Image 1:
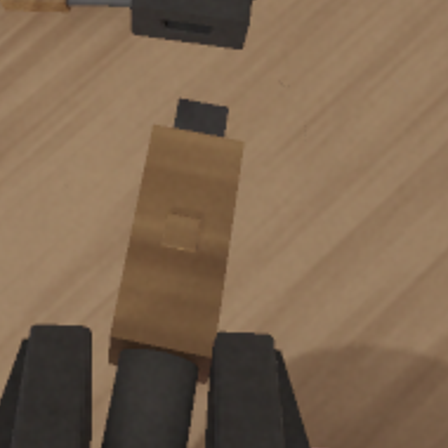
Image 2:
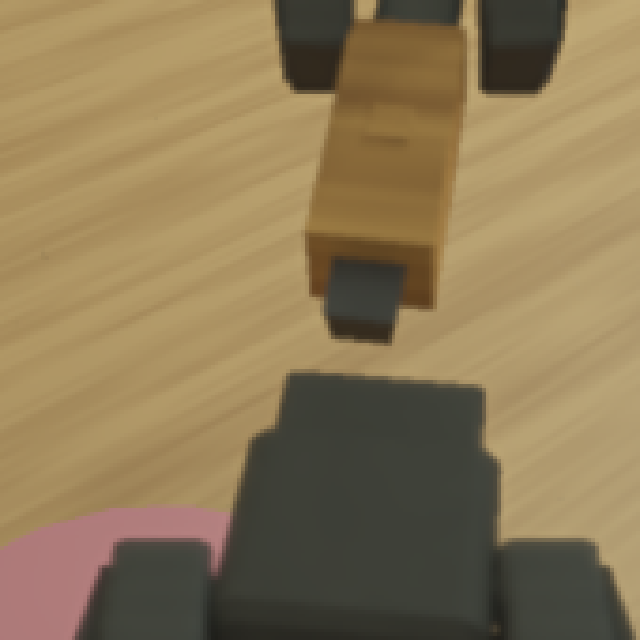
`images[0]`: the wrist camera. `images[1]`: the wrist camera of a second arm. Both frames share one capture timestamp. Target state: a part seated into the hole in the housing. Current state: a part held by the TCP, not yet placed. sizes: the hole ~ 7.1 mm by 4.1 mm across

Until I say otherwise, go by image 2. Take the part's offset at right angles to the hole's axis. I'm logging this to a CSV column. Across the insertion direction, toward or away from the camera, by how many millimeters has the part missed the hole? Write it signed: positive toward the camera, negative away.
1.0

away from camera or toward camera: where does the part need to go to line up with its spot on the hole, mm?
away from camera, 1.0 mm

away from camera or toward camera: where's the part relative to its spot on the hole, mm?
toward camera, 1.0 mm

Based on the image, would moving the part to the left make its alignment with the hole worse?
Yes

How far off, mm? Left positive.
3.3 mm

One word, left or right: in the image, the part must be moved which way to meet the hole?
right

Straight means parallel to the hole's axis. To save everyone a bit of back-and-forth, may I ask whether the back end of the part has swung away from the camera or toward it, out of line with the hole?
Toward

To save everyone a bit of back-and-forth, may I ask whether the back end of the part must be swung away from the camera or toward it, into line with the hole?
Away
